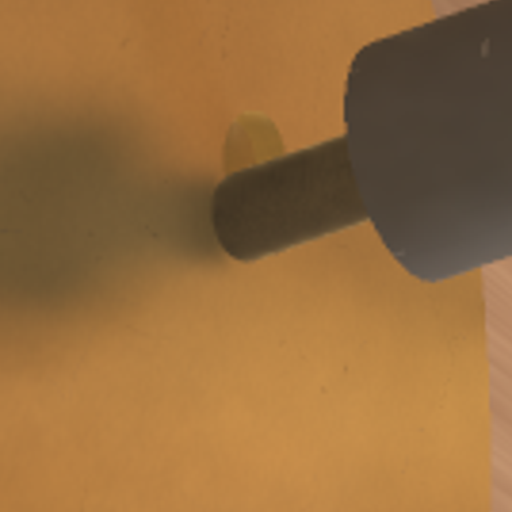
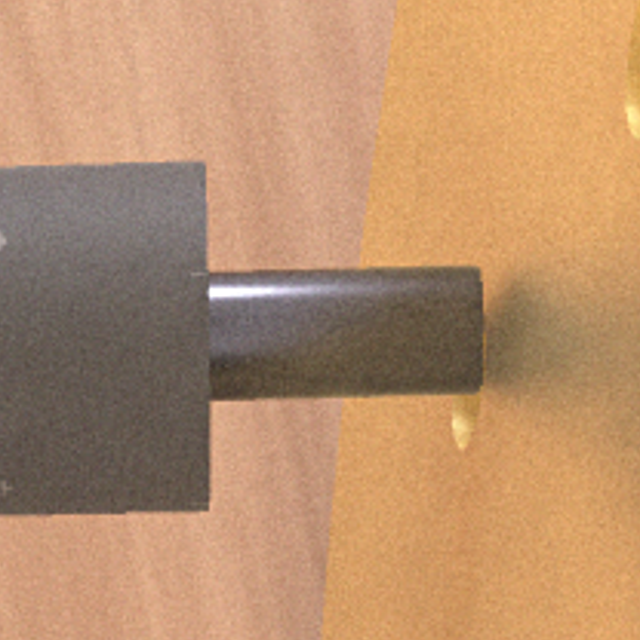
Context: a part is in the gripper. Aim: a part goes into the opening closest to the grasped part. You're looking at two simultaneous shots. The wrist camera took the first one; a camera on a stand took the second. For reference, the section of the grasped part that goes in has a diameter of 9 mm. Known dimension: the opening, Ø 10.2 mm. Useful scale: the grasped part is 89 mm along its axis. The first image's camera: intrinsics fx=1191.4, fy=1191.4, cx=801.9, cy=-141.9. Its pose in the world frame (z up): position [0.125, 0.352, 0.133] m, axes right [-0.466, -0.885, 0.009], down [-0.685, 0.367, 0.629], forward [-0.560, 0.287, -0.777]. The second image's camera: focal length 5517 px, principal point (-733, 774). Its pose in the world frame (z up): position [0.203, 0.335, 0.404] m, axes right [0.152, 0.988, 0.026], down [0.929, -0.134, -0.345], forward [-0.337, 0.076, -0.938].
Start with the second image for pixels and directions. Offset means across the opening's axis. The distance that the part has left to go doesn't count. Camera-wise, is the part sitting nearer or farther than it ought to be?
nearer

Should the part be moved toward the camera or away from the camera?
away from the camera

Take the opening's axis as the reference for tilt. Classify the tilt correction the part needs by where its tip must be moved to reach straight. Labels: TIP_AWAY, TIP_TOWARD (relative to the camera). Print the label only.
TIP_AWAY

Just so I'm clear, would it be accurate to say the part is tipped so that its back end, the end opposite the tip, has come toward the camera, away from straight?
No

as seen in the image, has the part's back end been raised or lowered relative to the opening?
it's been lowered.

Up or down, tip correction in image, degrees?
Down 6°
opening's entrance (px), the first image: (255, 159)
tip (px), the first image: (237, 218)
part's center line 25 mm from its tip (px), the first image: (471, 136)
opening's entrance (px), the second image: (468, 375)
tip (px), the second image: (480, 329)
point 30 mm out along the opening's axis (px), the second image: (38, 340)
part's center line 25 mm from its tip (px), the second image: (109, 339)
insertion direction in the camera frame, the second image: [1.00, 0.08, 0.00]
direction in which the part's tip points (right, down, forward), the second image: [0.99, -0.01, -0.16]
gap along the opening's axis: 0.9 mm
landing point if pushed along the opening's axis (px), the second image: (493, 330)
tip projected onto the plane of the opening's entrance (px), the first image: (229, 220)
